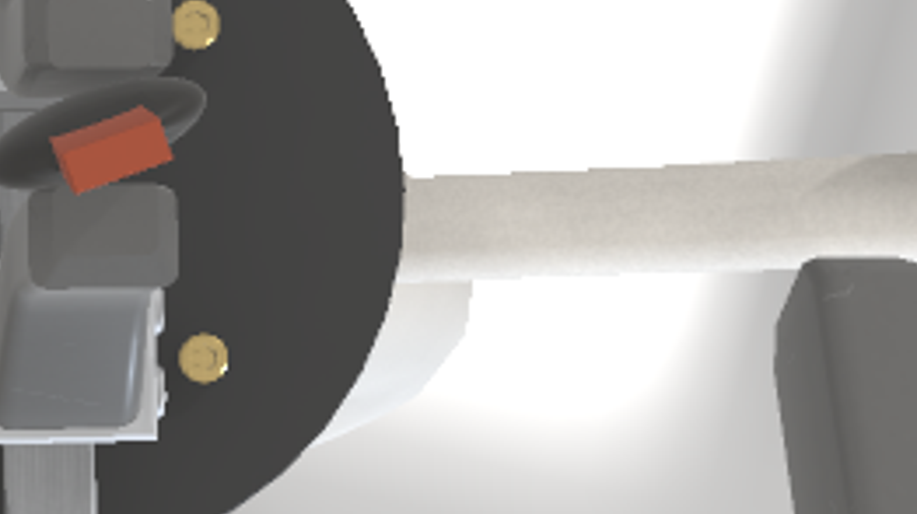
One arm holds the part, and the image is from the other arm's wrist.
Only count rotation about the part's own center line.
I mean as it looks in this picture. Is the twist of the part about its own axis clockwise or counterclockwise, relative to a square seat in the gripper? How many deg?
Counterclockwise, 19 deg
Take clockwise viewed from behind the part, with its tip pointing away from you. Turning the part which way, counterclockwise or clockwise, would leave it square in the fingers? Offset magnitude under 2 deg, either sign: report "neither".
Counterclockwise
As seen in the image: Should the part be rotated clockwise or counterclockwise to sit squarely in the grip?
Clockwise
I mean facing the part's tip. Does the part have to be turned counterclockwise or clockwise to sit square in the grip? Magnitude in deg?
Clockwise, 19 deg
